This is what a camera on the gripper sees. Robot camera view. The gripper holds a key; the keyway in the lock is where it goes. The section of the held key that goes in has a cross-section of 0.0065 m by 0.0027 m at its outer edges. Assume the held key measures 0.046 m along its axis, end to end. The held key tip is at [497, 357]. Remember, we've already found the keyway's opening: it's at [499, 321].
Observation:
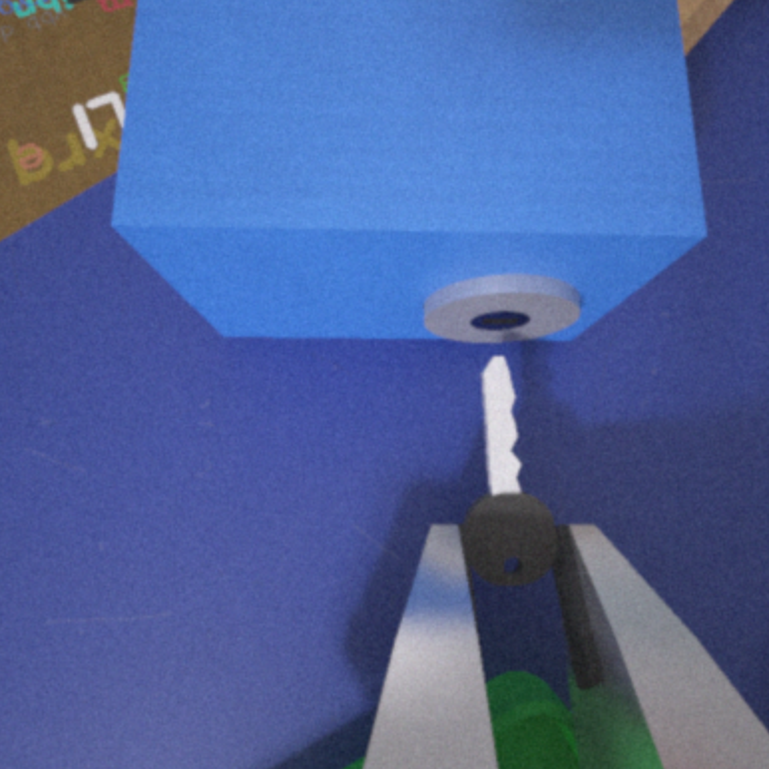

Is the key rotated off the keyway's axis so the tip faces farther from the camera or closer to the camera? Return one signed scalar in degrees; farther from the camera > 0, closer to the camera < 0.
-9
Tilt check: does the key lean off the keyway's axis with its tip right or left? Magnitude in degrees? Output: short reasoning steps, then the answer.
Tip at [497, 357]
30 mm back along its center line: [506, 502]
If it were straight, that would be at [502, 505]
The difference has a component of 4.2 px right
At about 5.09 px/mm, that's 4.2 / 5.09 = 0.8 mm
Its rear end leans asin(0.8 / 30) = 2° that way, so its tip points left
=> left, 2 degrees
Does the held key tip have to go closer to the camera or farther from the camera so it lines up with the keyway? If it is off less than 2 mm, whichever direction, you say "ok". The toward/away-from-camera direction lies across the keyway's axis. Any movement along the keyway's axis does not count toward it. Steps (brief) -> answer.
Tip at [497, 357], keyway at [499, 321]
Gap along the axis ≈ 7.7 mm
Pushed straight in, it lands at [495, 322]
Its miss has a component of 0.6 px farther from the camera
Scale that way ≈ 1.51 px/mm
Offset = 0.6 / 1.51 = 0.4 mm
=> ok
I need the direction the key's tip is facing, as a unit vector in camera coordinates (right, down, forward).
[-0.06, -1.00, 0.05]
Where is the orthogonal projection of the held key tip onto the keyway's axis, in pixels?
[501, 356]
